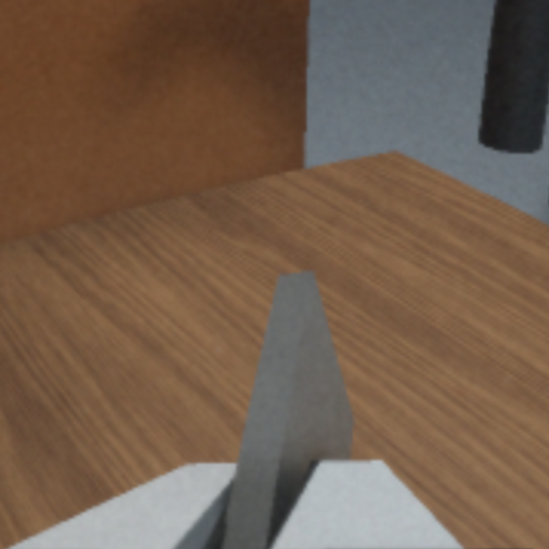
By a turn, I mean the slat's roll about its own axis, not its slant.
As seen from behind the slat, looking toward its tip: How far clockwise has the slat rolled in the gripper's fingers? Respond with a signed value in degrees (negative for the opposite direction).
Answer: -7
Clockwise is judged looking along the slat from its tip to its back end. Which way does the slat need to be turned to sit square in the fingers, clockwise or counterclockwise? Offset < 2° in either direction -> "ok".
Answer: Counterclockwise
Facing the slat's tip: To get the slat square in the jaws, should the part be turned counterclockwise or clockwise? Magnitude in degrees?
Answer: Counterclockwise, 7°
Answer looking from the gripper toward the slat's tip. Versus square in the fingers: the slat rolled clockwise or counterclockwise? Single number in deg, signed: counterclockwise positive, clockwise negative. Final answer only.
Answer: 7
